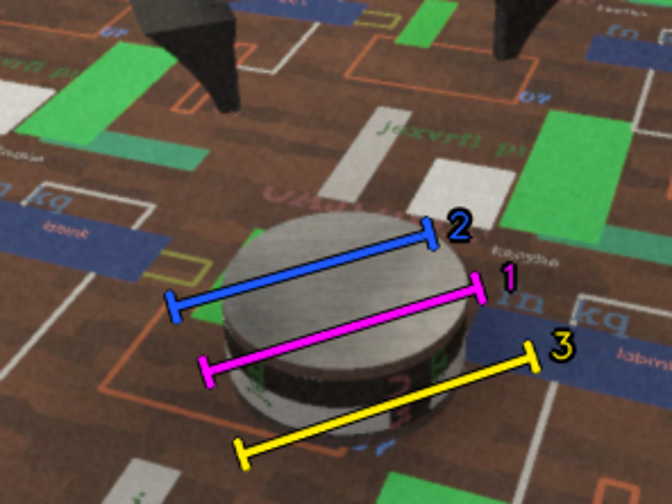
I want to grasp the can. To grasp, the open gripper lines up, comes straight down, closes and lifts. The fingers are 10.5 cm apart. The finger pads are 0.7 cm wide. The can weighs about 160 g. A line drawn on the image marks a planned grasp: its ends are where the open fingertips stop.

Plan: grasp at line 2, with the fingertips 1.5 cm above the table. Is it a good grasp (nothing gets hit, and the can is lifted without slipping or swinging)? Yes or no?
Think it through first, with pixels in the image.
Open fingertips: (173, 307) and (429, 233)
Way in: clear.
The fingers overlap it by 2.0 cm from their tips.
They meet a corner or a slope.
That's too steep for friction to hold.
Answer: No
